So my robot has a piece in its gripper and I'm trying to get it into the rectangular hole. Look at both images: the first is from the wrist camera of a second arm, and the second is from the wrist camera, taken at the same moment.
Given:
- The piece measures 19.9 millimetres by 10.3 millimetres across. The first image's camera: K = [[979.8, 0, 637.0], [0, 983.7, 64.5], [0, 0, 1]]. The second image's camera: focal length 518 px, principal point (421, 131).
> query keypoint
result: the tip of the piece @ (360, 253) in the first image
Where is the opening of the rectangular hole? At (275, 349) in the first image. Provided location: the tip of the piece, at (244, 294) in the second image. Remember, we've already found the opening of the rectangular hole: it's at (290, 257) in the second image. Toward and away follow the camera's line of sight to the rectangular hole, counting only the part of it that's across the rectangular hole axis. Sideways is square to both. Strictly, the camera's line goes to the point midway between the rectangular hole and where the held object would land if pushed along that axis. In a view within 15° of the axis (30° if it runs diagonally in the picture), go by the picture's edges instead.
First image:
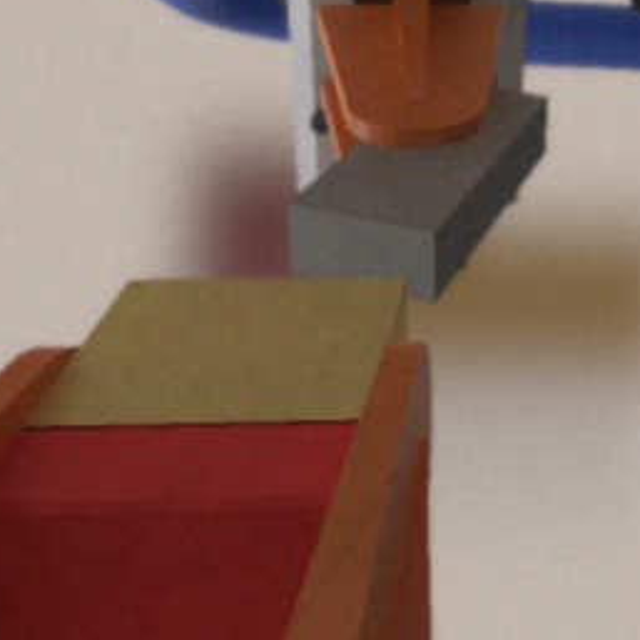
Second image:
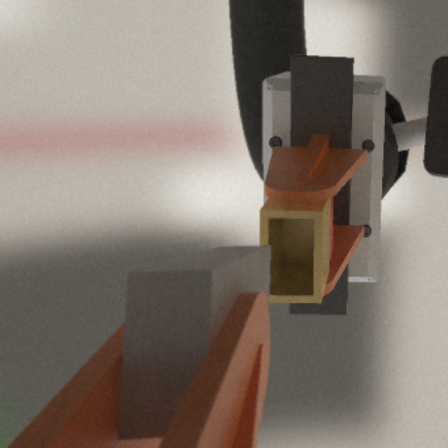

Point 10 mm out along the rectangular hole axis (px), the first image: (299, 293)
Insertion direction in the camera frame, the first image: [0.09, 0.33, -0.94]
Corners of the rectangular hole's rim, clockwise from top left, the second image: (267, 217), (314, 219), (313, 296), (268, 295)
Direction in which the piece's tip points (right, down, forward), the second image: [-0.11, 0.14, 0.98]

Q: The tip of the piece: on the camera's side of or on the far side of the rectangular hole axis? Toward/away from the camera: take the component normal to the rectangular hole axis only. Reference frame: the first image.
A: Far side

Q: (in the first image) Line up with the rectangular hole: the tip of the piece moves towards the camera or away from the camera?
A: Towards
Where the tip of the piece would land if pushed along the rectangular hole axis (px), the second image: (272, 244)

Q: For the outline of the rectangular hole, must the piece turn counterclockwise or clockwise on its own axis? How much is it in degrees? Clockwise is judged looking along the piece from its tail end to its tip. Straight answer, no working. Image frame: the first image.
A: Clockwise, 2.0°

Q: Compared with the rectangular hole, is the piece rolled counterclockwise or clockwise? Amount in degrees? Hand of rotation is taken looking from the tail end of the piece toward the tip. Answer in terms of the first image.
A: Counterclockwise, 2.0°
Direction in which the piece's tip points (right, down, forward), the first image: [-0.23, 0.35, -0.91]
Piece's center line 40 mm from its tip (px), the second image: (177, 344)
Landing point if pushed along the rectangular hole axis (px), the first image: (314, 390)

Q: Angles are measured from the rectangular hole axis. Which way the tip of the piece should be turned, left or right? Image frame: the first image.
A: It should be turned to the right.

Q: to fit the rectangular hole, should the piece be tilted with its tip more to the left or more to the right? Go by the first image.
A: right

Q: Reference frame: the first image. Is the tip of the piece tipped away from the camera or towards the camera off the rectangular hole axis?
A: Away

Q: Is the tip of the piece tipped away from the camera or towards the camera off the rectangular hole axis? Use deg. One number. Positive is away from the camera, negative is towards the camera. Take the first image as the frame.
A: 8.9
